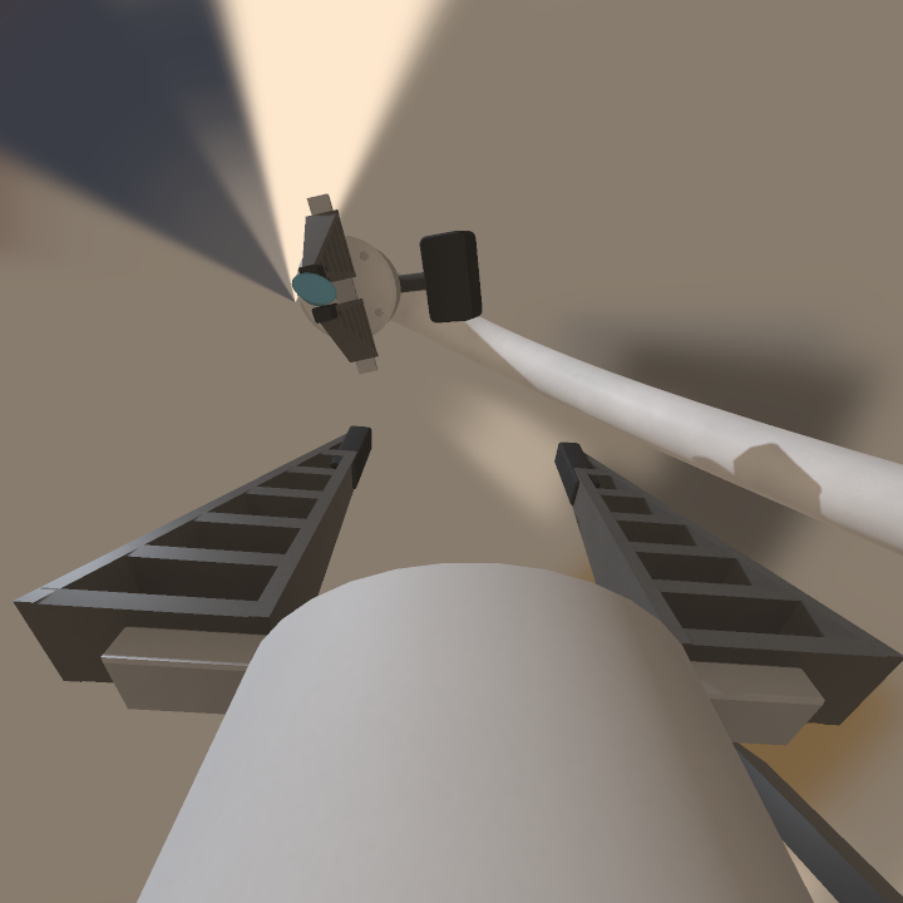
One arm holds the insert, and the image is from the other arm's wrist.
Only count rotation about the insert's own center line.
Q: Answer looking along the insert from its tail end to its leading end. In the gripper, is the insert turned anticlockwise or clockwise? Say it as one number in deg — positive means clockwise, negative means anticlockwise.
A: -29
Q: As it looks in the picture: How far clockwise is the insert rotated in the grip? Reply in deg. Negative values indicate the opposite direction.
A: 29
